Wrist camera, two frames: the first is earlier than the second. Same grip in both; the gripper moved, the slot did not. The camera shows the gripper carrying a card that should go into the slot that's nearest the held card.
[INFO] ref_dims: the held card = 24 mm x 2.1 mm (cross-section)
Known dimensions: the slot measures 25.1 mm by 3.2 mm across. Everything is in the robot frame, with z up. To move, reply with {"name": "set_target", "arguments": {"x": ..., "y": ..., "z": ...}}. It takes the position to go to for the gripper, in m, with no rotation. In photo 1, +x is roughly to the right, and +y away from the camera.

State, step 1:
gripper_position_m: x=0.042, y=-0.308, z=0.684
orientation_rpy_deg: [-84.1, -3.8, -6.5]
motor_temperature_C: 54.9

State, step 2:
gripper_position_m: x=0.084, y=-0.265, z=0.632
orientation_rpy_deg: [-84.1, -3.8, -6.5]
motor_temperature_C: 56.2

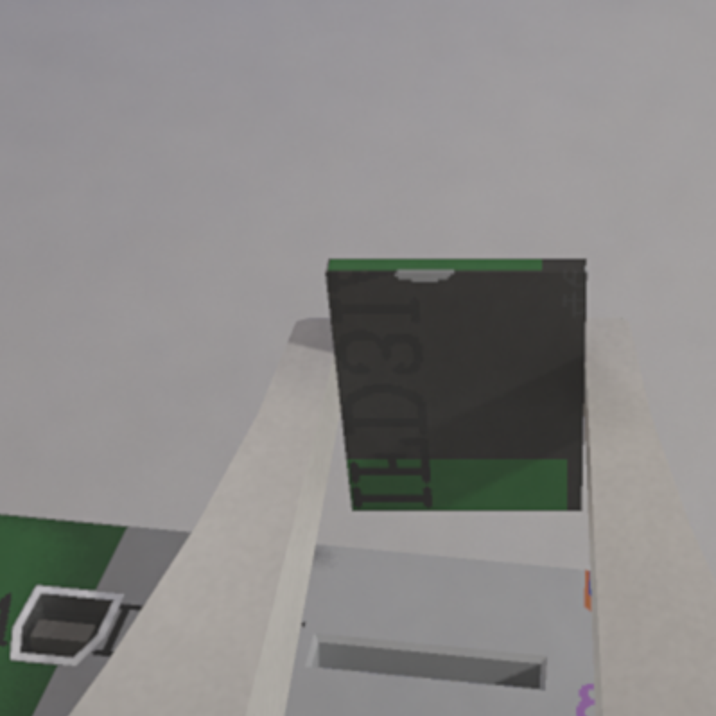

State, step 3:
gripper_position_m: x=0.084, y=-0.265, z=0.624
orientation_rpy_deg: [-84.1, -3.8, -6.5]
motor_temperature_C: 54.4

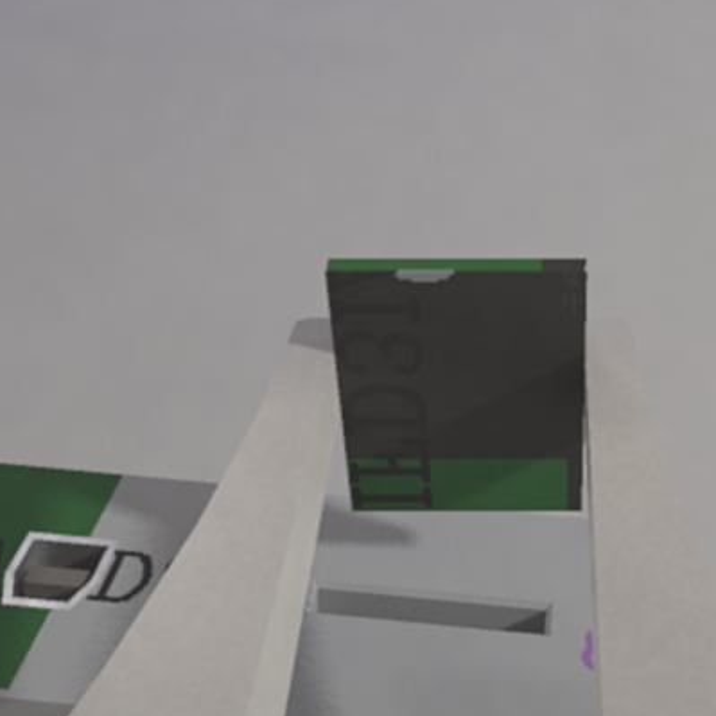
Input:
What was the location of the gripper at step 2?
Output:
x=0.084, y=-0.265, z=0.632

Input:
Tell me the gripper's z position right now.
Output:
0.624

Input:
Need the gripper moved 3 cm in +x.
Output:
{"name": "set_target", "arguments": {"x": 0.114, "y": -0.265, "z": 0.624}}
